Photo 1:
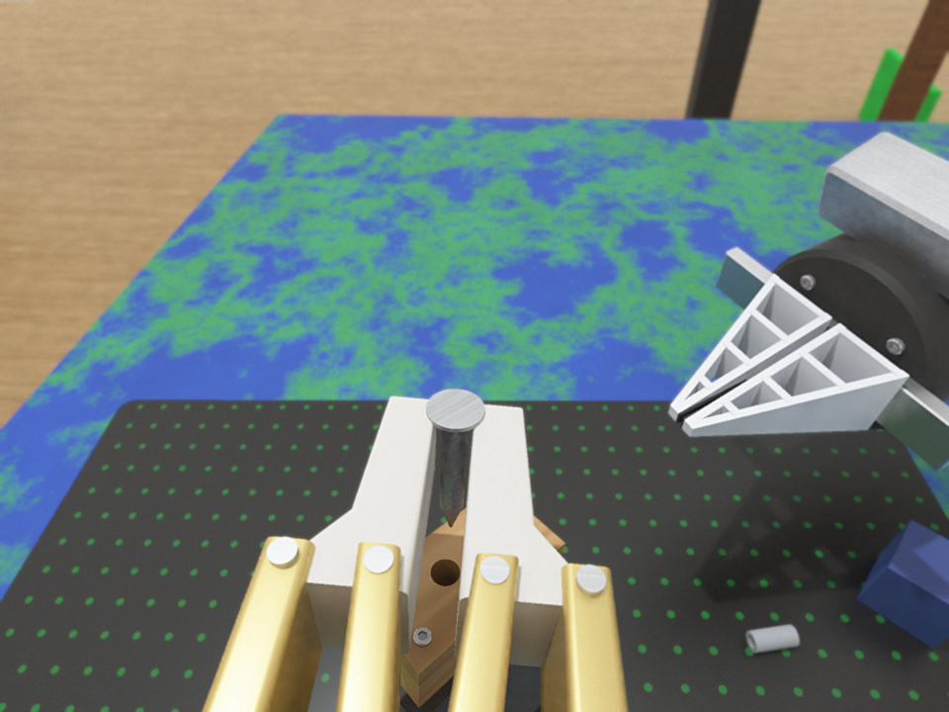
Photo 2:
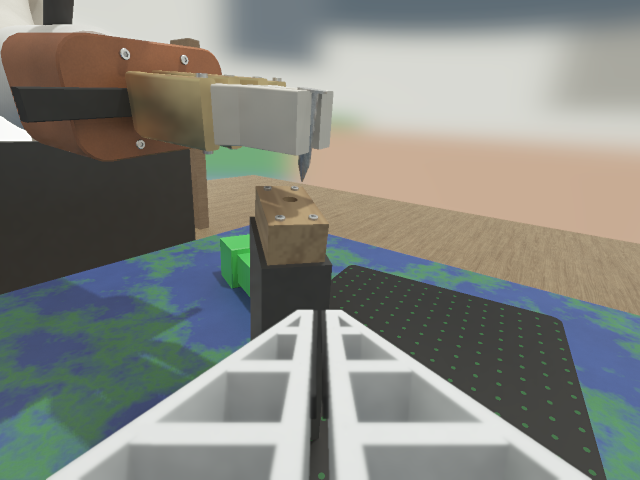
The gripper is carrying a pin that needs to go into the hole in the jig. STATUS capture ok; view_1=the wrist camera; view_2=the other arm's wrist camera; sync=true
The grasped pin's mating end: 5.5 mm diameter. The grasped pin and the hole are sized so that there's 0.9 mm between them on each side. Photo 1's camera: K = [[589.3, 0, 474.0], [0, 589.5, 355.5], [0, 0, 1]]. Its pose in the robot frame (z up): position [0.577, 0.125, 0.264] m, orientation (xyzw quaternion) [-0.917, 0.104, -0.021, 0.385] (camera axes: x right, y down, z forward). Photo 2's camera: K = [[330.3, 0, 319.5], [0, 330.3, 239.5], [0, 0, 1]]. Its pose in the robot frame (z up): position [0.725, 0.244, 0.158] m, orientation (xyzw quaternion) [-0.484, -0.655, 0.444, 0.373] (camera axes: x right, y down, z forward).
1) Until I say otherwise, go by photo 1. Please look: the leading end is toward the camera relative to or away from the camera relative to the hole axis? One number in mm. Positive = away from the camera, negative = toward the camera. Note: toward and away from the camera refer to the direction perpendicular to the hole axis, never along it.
6.2
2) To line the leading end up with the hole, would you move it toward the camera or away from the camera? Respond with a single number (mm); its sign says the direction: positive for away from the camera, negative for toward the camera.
-6.2
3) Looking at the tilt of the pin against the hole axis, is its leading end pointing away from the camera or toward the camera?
toward
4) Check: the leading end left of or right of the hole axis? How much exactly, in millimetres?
0.8 mm right
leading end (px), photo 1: [450, 526]
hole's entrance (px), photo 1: [445, 572]
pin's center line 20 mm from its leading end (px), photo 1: [453, 470]
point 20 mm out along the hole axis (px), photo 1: [447, 524]
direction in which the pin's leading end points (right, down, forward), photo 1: [-0.05, 0.80, 0.60]
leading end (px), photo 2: [301, 181]
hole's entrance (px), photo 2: [290, 199]
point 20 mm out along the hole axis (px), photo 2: [292, 157]
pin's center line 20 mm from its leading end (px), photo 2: [307, 136]
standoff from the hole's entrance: 10.4 mm
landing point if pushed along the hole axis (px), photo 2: [300, 202]
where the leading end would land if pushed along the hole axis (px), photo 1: [449, 550]
